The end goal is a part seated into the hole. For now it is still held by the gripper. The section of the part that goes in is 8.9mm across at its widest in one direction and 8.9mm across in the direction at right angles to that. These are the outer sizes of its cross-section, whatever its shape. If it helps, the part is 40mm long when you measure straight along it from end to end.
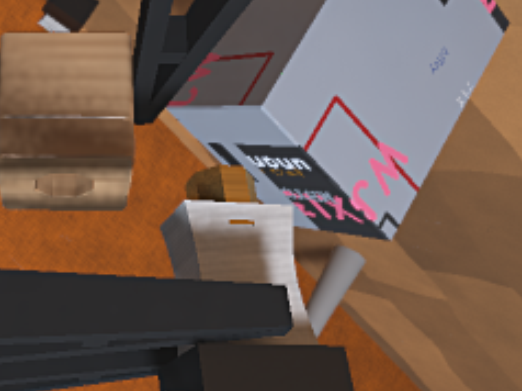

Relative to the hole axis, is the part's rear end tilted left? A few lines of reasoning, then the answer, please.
Tip at x=218, y=178
20 mm back along its center line: x=240, y=314
If it were straight, that would be at x=227, y=315
The difference has a component of 12.4 px right
At about 7.71 px/mm, that's 12.4 / 7.71 = 1.6 mm
Its rear end leans asin(1.6 / 20) = 5° that way, so its tip points left
Final answer: No

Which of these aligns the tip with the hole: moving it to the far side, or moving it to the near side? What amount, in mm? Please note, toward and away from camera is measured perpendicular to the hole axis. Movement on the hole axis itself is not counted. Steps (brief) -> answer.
Tip at x=218, y=178, hole at x=63, y=186
Gap along the axis ≈ 7.5 mm
Pushed straight in, it lands at x=215, y=131
Its miss has a component of 49.7 px to the near side
Scale that way ≈ 2.74 px/mm
Offset = 49.7 / 2.74 = 18.1 mm
Final answer: 18.1 mm to the far side
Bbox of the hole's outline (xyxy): [34, 173, 93, 197]
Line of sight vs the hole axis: 66°
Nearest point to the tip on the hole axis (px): x=63, y=227
